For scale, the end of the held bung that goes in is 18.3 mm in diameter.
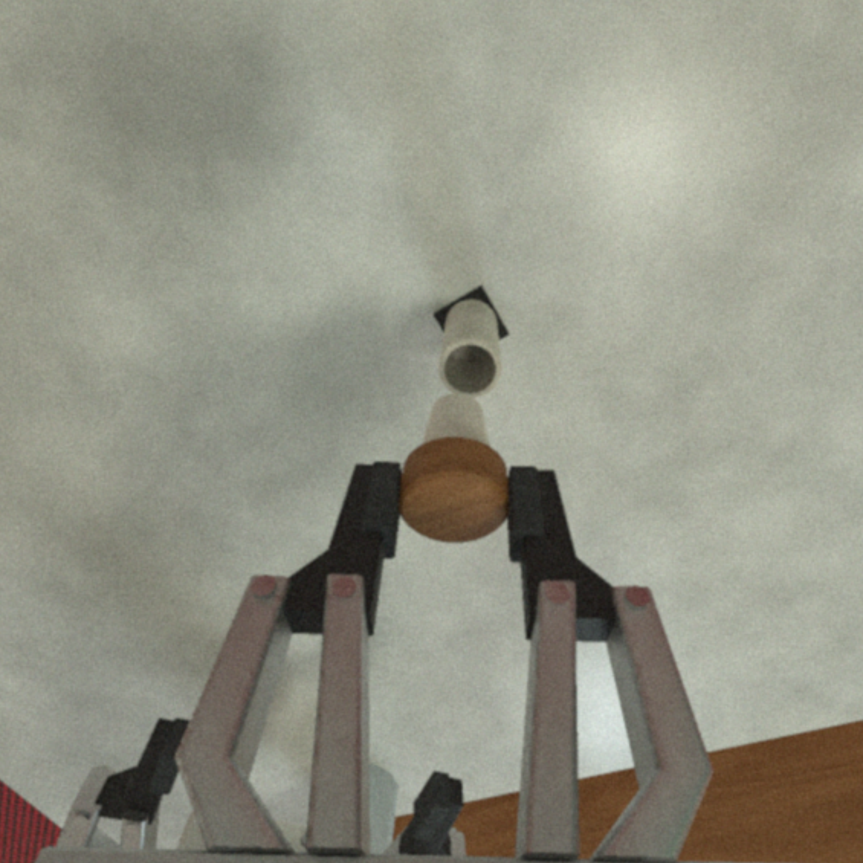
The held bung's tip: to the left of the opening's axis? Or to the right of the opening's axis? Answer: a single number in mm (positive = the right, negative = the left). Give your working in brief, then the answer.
Leading end at (456, 413), opening at (470, 369)
Gap along the axis ≈ 54.1 mm
Pushed straight in, it lands at (461, 348)
Its miss has a component of 9.5 px to the left
Scale that way ≈ 2.77 px/mm
Offset = 9.5 / 2.77 = 3.4 mm
=> -3.4

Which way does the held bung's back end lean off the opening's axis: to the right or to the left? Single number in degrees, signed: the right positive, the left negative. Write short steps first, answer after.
Leading end at (456, 413)
30 mm back along its center line: (454, 497)
If it were straight, that would be at (452, 470)
The difference has a component of 2.5 px to the right
At about 4.34 px/mm, that's 2.5 / 4.34 = 0.6 mm
Its back end leans asin(0.6 / 30) = 1° that way, so its leading end points to the left
=> 1

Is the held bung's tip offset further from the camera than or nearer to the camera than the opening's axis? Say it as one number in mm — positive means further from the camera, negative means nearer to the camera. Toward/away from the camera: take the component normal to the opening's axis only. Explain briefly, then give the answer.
Leading end at (456, 413), opening at (470, 369)
Gap along the axis ≈ 54.1 mm
Pushed straight in, it lands at (461, 348)
Its miss has a component of 20.6 px nearer to the camera
Scale that way ≈ 2.62 px/mm
Offset = 20.6 / 2.62 = 7.9 mm
=> -7.9

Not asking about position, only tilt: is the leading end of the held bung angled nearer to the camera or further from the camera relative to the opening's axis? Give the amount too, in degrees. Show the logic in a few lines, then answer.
Leading end at (456, 413)
30 mm back along its center line: (454, 497)
If it were straight, that would be at (452, 470)
The difference has a component of 29.5 px further from the camera
At about 3.67 px/mm, that's 29.5 / 3.67 = 8.0 mm
Its back end leans asin(8.0 / 30) = 15° that way, so its leading end points nearer to the camera
=> nearer, 15 deg

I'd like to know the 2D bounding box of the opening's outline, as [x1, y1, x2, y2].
[444, 344, 496, 393]

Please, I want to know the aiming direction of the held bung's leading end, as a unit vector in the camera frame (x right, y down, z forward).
[0.01, -0.69, 0.73]

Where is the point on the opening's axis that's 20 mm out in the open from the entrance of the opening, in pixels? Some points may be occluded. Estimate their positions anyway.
(469, 391)

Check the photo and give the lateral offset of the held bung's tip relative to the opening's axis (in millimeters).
8.6 mm
